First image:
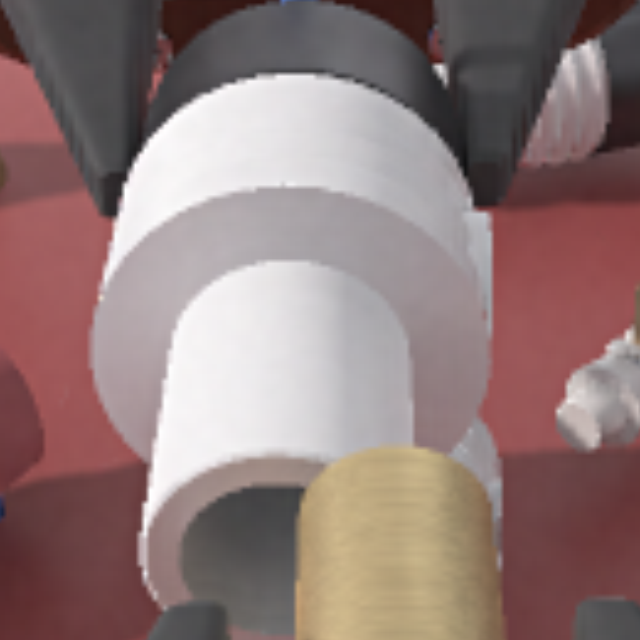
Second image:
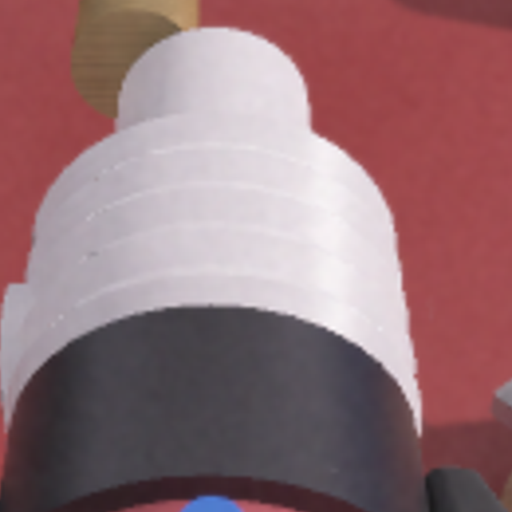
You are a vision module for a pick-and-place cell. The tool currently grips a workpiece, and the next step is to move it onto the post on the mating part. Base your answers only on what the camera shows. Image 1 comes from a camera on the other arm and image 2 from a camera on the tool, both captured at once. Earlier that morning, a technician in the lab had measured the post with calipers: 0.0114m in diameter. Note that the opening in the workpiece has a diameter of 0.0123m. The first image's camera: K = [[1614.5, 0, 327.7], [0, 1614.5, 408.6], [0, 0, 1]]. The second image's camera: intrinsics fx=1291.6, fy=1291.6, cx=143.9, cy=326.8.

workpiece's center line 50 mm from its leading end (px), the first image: [301, 170]
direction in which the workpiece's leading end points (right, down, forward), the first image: [-0.01, 0.59, -0.80]
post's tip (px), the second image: [134, 67]
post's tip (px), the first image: [395, 519]
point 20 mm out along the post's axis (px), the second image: [122, 199]
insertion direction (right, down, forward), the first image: [-0.01, 0.63, -0.78]
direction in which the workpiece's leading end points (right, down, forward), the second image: [0.04, -0.69, 0.72]
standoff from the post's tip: 1 mm
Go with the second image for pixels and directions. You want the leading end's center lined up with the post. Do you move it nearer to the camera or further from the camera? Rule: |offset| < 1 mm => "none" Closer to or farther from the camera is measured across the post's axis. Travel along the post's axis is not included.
nearer
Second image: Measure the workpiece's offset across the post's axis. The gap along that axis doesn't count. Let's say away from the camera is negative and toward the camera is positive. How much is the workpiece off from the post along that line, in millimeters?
-4 mm
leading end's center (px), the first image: [279, 562]
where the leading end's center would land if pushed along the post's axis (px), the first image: [279, 568]
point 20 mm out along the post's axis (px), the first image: [388, 319]
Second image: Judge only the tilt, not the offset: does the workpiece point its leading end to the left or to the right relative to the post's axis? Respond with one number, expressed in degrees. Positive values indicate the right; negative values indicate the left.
0
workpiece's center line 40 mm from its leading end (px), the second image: [211, 445]
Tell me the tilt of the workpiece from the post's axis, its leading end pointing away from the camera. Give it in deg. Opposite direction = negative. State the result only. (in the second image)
-3
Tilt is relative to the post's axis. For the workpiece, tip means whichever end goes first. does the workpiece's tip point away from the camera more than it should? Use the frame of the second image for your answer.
no
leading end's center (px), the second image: [212, 109]
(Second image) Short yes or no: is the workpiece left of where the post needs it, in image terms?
No
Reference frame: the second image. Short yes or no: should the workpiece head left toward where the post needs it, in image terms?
Yes
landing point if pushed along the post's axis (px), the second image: [212, 105]
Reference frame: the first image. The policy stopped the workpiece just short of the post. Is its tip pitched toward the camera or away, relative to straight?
Its tip is pitched toward the camera.
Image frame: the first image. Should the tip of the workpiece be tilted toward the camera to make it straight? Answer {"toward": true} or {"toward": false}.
{"toward": false}
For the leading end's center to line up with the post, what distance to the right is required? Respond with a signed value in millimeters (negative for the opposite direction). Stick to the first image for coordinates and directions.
7
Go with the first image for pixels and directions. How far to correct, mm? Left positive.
-7 mm
